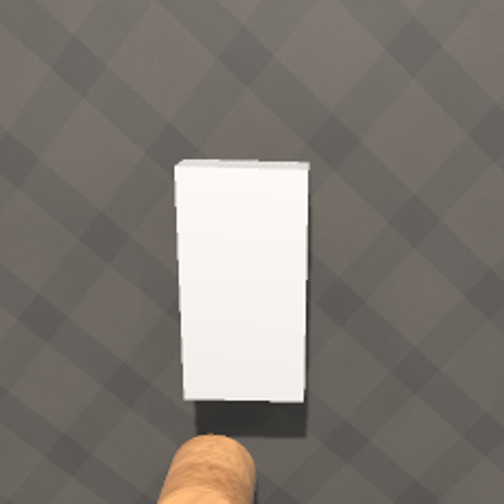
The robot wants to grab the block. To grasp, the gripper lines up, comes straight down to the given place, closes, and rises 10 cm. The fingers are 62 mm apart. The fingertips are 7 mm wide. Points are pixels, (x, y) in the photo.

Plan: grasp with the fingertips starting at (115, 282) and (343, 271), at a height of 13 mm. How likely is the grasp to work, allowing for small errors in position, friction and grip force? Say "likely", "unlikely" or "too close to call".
likely
